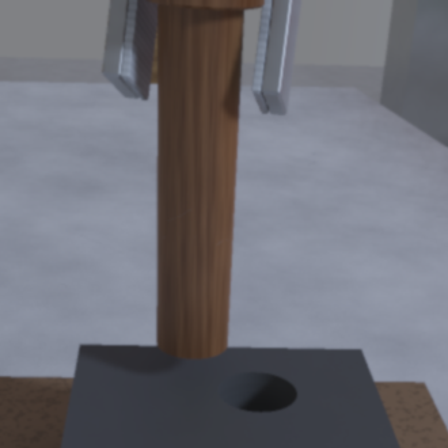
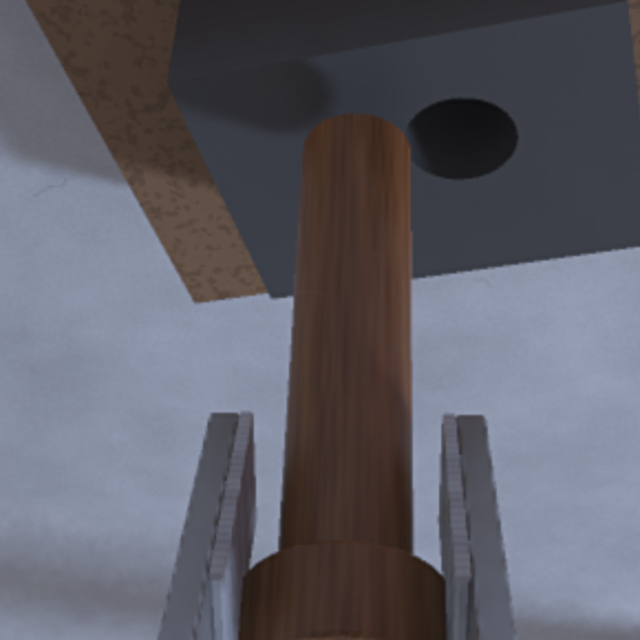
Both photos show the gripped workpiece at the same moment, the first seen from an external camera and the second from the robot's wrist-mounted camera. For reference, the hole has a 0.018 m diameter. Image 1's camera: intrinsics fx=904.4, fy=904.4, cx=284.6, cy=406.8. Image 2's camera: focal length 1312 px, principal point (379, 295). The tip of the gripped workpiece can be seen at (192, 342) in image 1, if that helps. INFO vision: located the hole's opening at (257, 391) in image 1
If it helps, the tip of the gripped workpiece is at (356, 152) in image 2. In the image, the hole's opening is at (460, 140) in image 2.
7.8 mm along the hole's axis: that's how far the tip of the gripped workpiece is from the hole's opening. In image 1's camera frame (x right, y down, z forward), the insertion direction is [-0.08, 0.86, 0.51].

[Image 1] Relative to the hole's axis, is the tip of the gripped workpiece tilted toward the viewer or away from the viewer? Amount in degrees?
0°
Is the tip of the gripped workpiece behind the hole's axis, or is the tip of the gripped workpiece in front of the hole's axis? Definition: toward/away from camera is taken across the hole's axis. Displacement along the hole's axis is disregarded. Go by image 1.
behind
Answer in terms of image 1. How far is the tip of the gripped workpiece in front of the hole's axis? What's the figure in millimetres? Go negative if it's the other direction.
-7.4
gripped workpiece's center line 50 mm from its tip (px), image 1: (198, 118)
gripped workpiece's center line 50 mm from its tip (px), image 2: (349, 432)
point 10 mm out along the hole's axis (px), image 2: (462, 186)
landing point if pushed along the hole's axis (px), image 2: (357, 116)
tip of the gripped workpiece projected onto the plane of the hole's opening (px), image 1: (191, 372)
